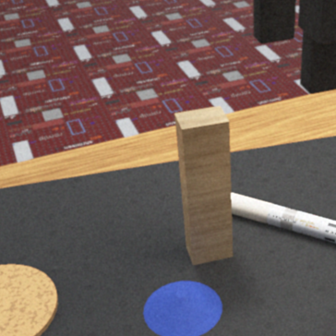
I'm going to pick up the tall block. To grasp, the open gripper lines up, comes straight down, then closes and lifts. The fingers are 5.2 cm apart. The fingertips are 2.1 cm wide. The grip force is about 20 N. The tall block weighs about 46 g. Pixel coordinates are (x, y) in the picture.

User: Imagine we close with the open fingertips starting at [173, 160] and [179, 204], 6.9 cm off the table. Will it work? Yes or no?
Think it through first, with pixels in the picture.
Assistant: Way in: clear.
The fingers overlap it by 4.6 cm from their tips.
Width at the pads: 2.1 cm
Once gripped, the pads press on it about 5° from head-on.
Weight: about 46 g
Center of mass: [205, 190], 1.4 cm horizontally from the middle of where it's gripped
The pads can hold that.
Answer: Yes
